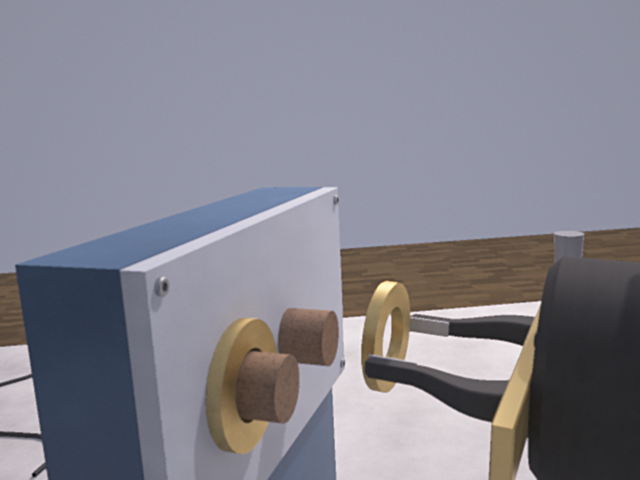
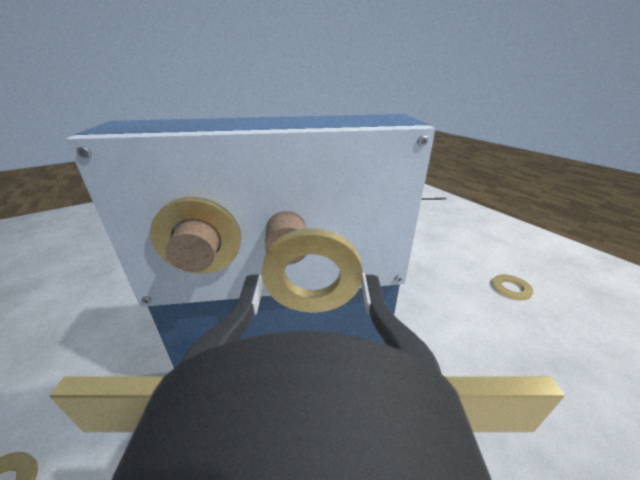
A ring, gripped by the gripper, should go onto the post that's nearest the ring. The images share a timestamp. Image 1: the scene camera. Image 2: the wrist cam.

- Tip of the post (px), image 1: [330, 338]
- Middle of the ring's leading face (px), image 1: [381, 335]
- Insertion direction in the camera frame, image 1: [-0.95, -0.02, 0.32]
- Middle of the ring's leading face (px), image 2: [312, 269]
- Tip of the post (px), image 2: [287, 247]
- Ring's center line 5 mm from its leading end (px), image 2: [312, 277]
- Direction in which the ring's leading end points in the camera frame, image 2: [0.00, -0.55, 0.83]
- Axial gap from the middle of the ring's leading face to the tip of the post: 17 mm
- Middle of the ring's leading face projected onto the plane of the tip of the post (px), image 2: [308, 247]
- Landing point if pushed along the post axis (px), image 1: [338, 332]
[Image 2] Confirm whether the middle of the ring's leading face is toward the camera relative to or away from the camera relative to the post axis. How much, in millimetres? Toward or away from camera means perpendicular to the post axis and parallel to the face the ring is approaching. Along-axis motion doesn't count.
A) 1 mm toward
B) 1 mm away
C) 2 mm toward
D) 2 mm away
D
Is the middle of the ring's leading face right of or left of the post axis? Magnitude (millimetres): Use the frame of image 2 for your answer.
Right, 10 mm
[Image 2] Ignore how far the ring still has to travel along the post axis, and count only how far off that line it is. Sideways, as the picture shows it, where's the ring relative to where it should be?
Too far right
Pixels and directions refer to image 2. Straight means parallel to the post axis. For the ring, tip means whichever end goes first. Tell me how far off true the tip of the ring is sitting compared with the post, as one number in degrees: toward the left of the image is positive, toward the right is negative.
-7.3°
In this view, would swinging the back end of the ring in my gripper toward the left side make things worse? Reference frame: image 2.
Yes
